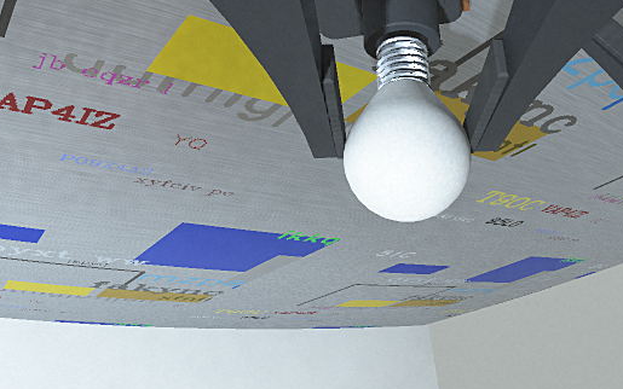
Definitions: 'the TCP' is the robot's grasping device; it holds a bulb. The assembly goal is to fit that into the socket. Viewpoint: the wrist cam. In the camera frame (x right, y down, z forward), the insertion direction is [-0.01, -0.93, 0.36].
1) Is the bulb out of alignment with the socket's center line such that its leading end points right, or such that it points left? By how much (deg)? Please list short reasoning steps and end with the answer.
Leading end at (401, 50)
30 mm back along its center line: (407, 169)
If it were straight, that would be at (409, 172)
The difference has a component of 1.2 px left
At about 4.84 px/mm, that's 1.2 / 4.84 = 0.2 mm
Its back end leans asin(0.2 / 30) = 0° that way
So: 0 degrees
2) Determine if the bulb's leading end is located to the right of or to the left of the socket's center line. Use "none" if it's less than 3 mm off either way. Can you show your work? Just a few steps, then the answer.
Leading end at (401, 50), socket at (402, 45)
Gap along the axis ≈ 1.4 mm
Pushed straight in, it lands at (401, 45)
Its miss has a component of 0.8 px left
Scale that way ≈ 4.33 px/mm
Offset = 0.8 / 4.33 = 0.2 mm
So: none
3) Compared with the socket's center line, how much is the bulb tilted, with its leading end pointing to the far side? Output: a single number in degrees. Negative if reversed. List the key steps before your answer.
Leading end at (401, 50)
30 mm back along its center line: (407, 169)
If it were straight, that would be at (409, 172)
The difference has a component of 3.3 px to the near side
At about 1.71 px/mm, that's 3.3 / 1.71 = 1.9 mm
Its back end leans asin(1.9 / 30) = 4° that way, so its leading end points to the far side
So: 4
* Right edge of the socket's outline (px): (429, 43)
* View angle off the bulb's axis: 54 degrees
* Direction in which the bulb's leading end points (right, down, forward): [0.00, -0.91, 0.42]
